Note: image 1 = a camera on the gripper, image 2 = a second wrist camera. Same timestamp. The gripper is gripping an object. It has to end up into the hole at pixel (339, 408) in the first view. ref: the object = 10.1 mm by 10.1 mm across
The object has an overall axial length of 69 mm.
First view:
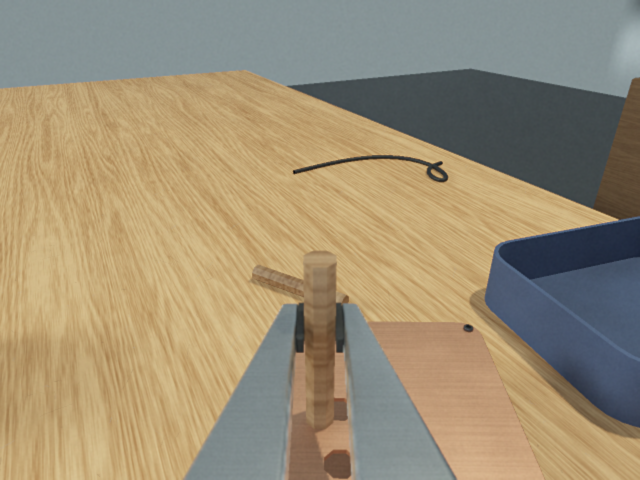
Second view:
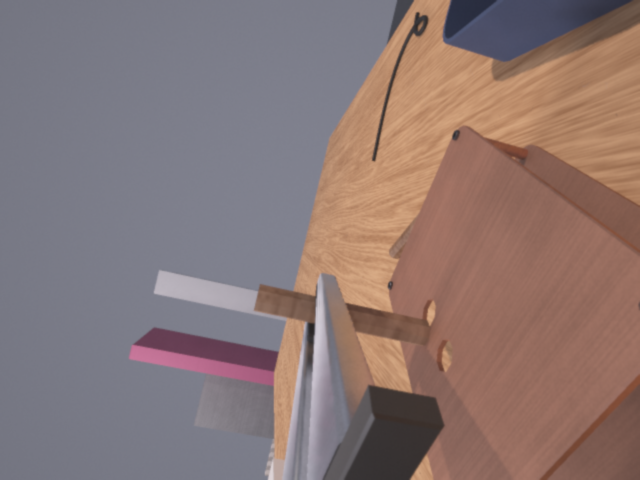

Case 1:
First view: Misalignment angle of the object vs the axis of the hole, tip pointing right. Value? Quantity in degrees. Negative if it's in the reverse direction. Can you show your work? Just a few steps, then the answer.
Tip at (319, 417)
50 mm back along its center line: (319, 310)
If it were straight, that would be at (319, 310)
The difference has a component of 0.0 px right
At about 3.08 px/mm, that's 0.0 / 3.08 = 0.0 mm
Its tail end leans asin(0.0 / 50) = 0° that way
=> 0

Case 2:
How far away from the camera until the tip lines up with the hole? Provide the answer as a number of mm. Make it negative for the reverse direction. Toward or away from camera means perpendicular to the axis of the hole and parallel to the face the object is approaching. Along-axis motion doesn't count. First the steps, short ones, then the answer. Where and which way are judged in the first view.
The first view: tip at (319, 417), hole at (339, 408)
The second view: tip at (424, 333), hole at (428, 312)
Let g be the gap along the axis, d the offset away from the first view's camera, and s the offset to the right in the first view
s ≈ -7.2 mm
In the first view it looks -3.5 mm out along the axis: 0.67 g + 0.74 d + 0.02 s = -3.5
In the second view it looks 0.3 mm out along the axis: 0.91 g + 0.33 d - 0.24 s = 0.3
Solving: g = 0.1 mm, d = -4.6 mm
=> 4.6
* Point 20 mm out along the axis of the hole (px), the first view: (340, 369)
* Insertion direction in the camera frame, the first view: [0.00, 0.88, 0.47]
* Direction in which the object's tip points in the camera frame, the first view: [0.00, 0.88, 0.47]
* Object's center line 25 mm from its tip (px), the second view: (365, 320)
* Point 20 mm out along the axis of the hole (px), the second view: (382, 302)
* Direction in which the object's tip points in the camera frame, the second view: [0.97, 0.23, 0.12]
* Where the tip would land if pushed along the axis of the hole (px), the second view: (424, 333)
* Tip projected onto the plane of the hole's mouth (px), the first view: (319, 418)
